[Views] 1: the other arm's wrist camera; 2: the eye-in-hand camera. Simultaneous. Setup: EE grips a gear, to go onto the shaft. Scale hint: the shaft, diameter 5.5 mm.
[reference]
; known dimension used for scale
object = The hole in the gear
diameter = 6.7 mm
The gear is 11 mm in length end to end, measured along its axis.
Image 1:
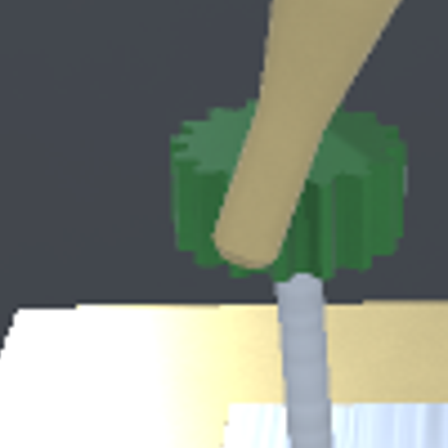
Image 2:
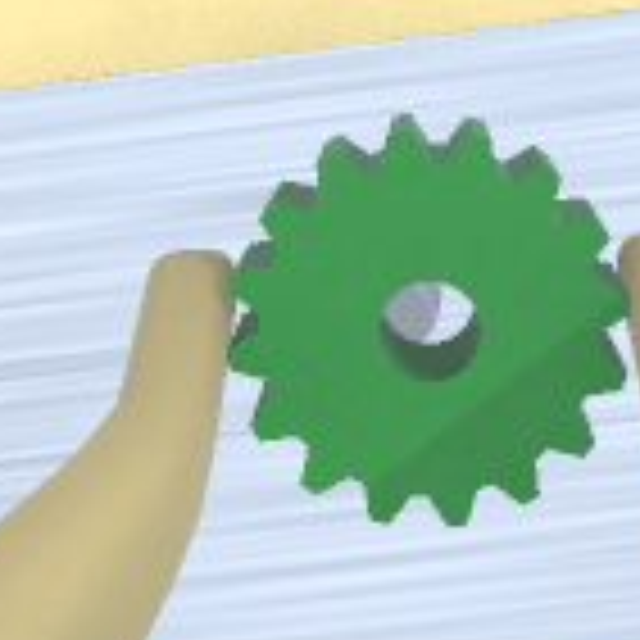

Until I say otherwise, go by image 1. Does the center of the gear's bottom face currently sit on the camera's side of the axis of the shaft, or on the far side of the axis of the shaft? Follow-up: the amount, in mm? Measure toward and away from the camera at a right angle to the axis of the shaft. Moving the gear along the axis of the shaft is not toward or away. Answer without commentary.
Far side, 2.3 mm

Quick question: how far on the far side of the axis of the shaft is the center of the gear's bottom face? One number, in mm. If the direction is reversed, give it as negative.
2.3

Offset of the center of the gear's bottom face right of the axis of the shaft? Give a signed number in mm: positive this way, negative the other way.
-0.7
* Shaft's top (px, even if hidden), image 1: [296, 247]
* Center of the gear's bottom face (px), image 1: [289, 232]
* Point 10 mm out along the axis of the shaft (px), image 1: [290, 168]
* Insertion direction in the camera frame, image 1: [0.02, 0.85, 0.52]
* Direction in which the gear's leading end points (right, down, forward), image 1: [-0.02, 0.87, 0.49]
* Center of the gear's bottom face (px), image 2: [428, 297]
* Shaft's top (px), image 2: [400, 312]
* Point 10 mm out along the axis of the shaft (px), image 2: [392, 337]
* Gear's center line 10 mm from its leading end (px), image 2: [429, 327]
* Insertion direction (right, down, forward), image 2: [0.01, -0.11, 0.99]
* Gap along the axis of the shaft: 0.9 mm
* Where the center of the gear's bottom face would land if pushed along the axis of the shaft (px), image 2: [428, 295]
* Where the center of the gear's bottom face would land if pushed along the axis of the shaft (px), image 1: [289, 239]

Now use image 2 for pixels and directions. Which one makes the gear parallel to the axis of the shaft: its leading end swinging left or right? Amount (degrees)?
Right, 3°

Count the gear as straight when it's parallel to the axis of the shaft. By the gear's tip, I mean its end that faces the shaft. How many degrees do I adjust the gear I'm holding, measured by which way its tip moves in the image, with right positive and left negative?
3°
